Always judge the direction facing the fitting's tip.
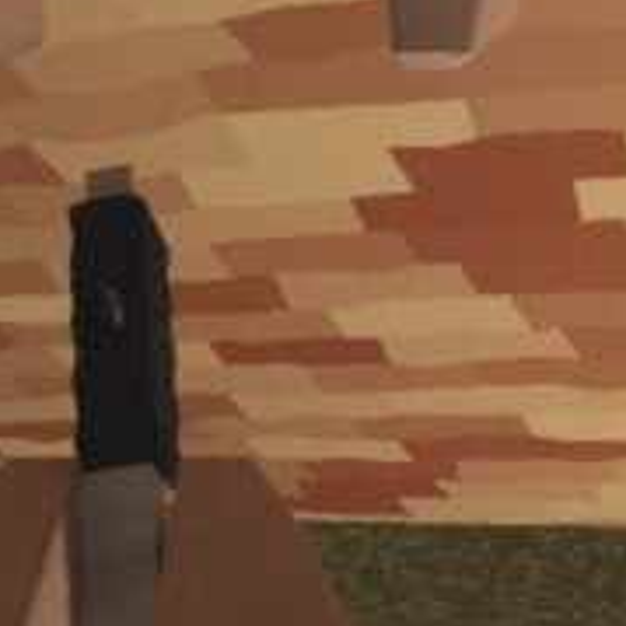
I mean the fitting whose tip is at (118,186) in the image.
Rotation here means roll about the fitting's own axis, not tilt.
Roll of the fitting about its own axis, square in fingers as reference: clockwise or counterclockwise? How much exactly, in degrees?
clockwise, 11 deg
